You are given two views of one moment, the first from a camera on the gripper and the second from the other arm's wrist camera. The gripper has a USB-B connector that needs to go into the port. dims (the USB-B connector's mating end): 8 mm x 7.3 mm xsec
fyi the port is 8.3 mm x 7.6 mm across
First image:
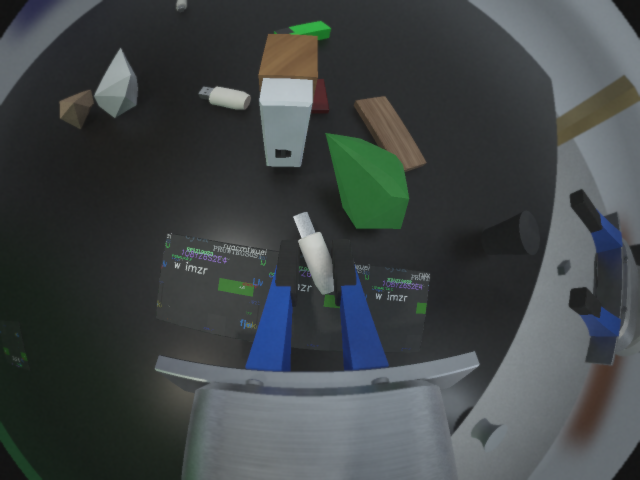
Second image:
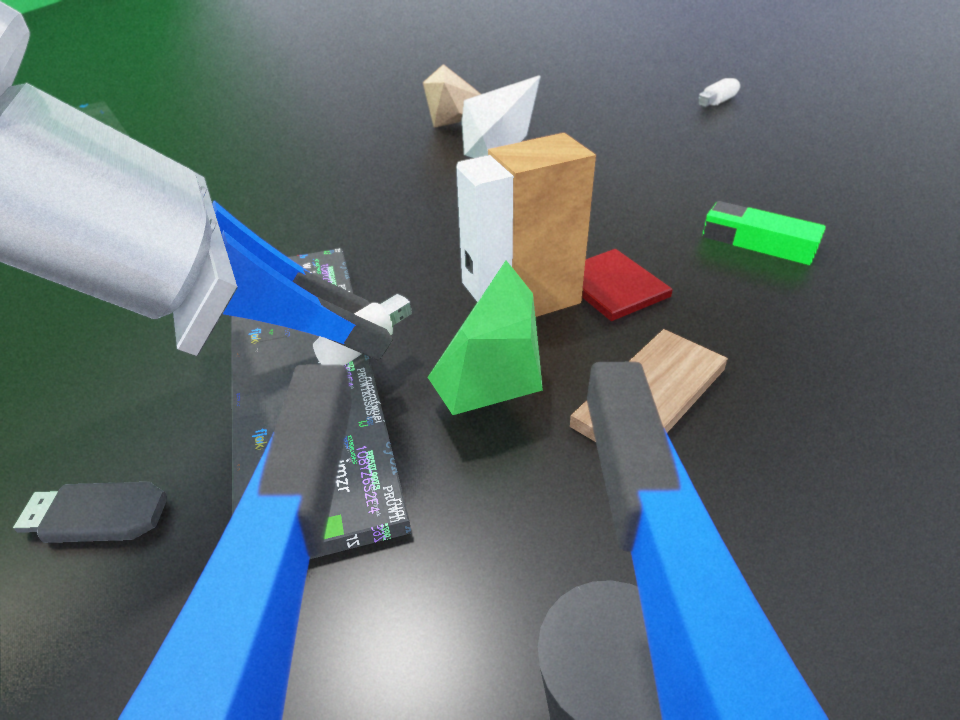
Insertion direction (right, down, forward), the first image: [-0.01, -0.99, 0.15]
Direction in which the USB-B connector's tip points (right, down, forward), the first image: [-0.38, -0.92, 0.07]
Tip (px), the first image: (300, 215)
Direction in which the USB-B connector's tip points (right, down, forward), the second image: [0.69, -0.51, 0.52]

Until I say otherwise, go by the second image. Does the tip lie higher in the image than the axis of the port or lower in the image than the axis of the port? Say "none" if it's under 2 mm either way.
Lower

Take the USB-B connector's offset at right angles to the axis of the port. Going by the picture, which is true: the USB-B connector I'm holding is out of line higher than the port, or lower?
lower
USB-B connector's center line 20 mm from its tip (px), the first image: (315, 251)
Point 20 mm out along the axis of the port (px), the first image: (281, 188)
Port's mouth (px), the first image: (283, 153)

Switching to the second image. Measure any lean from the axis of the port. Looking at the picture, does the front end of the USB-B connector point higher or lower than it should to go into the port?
higher

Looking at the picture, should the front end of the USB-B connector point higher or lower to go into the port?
lower
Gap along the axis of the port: 33 mm

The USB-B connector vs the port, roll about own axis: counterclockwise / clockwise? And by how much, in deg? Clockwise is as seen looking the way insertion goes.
8° counterclockwise

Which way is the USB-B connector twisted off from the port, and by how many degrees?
Counterclockwise, 8°
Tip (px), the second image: (405, 304)
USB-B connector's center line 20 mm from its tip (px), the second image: (366, 328)
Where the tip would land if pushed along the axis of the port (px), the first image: (301, 158)

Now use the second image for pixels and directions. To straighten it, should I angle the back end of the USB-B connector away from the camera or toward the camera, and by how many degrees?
Away from the camera, 17 degrees
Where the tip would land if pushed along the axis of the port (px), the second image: (479, 284)

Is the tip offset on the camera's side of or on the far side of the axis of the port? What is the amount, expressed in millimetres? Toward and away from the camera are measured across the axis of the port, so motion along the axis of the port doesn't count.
5 mm to the camera's side

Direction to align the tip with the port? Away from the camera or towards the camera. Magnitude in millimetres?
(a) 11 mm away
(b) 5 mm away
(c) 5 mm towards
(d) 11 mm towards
b
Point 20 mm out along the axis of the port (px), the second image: (424, 274)
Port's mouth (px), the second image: (469, 262)
